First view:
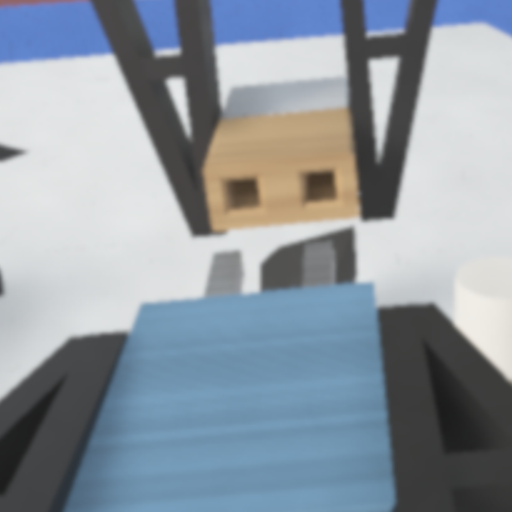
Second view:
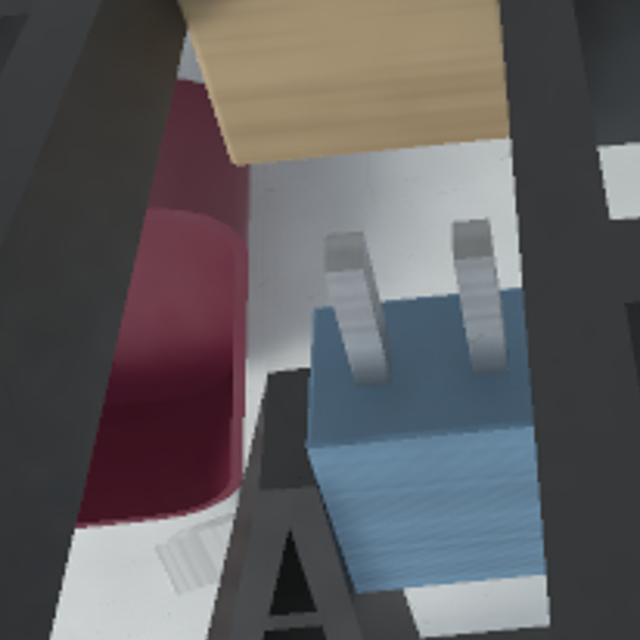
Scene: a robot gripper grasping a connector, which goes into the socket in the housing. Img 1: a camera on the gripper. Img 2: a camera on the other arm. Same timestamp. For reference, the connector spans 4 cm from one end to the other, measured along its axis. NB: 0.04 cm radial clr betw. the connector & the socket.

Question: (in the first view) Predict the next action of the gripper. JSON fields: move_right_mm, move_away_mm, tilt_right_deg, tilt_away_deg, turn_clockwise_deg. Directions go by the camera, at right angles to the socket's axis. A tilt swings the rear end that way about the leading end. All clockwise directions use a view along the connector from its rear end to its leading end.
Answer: {"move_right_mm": 0.0, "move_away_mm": 0.0, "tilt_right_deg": 0, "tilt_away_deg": 0, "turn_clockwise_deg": 0}
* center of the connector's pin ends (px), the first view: (274, 259)
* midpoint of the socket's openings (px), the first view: (282, 192)
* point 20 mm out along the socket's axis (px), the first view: (272, 278)
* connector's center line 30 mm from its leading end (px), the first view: (250, 472)
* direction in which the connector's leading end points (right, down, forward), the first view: [-0.03, -0.34, 0.94]
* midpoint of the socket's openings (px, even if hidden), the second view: (374, 89)
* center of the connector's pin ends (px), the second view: (407, 245)
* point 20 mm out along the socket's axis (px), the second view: (414, 278)
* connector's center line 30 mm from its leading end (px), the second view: (453, 459)
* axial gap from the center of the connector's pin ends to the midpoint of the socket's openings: 16.1 mm
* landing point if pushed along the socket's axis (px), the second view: (374, 89)
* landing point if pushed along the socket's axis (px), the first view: (282, 192)
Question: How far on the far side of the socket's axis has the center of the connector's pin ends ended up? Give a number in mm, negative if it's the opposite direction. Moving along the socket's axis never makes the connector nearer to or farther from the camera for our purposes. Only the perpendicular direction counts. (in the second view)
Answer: 0.0
